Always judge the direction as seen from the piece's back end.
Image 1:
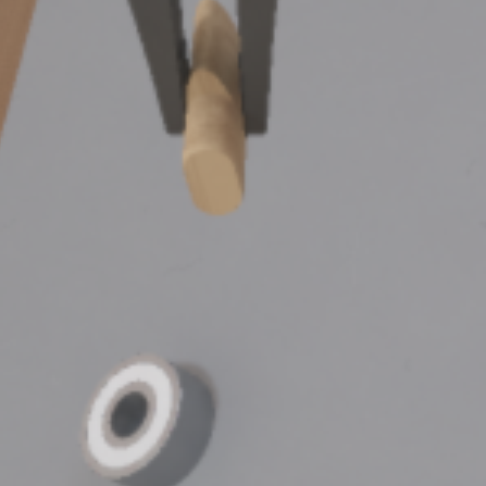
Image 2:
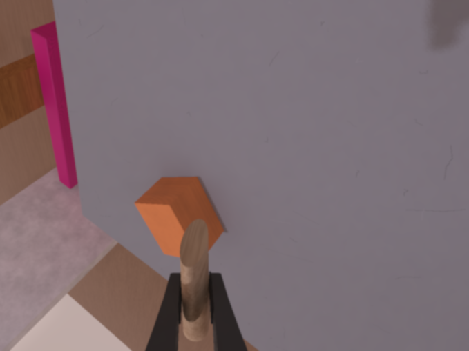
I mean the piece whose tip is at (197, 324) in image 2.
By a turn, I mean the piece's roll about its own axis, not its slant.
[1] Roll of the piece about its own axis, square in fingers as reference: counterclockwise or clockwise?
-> clockwise
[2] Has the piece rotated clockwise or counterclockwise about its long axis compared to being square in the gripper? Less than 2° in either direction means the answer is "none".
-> clockwise
